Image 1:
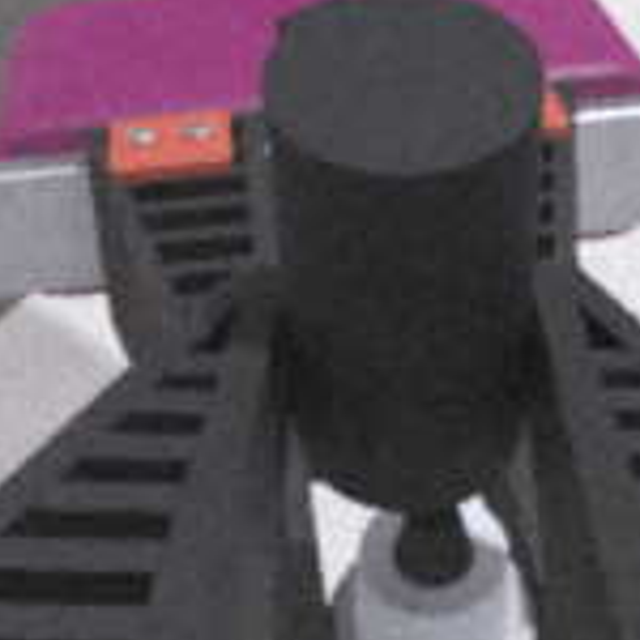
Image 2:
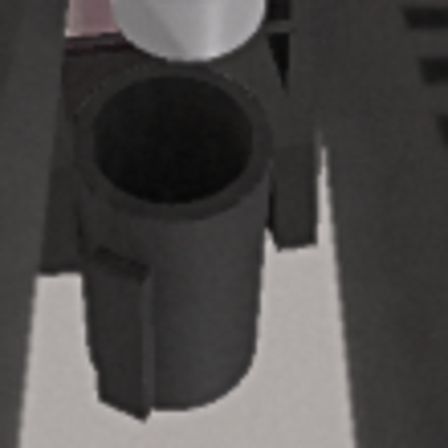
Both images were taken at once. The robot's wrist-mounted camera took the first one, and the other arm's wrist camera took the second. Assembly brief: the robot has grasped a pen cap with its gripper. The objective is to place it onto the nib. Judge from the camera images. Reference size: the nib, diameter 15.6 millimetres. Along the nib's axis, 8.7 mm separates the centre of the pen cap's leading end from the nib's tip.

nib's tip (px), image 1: (433, 509)
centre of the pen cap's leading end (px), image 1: (410, 421)
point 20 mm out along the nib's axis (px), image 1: (434, 369)
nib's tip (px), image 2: (187, 53)
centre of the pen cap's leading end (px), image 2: (171, 138)
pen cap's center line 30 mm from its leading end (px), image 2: (171, 296)
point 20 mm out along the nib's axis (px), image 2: (187, 175)
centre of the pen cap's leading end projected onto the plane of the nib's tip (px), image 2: (171, 82)
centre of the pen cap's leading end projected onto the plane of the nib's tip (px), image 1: (410, 479)
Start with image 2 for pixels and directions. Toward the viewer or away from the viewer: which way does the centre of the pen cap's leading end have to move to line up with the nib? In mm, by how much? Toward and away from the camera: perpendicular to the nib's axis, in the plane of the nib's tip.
away, 3.6 mm
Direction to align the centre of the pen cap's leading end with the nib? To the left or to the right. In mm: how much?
right, 1.6 mm
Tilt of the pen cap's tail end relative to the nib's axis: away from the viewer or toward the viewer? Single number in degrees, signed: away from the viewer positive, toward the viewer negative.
0
